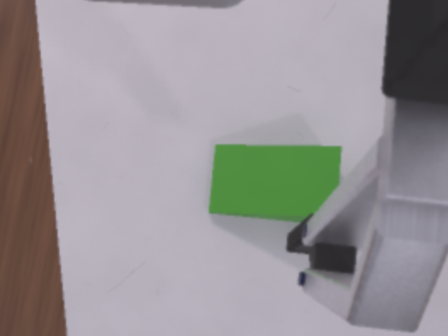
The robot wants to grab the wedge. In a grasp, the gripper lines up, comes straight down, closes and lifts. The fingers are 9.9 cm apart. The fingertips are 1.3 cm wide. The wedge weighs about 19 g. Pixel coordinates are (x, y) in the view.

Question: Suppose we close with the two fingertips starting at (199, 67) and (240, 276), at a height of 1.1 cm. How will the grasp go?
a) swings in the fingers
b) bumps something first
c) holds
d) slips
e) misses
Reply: e
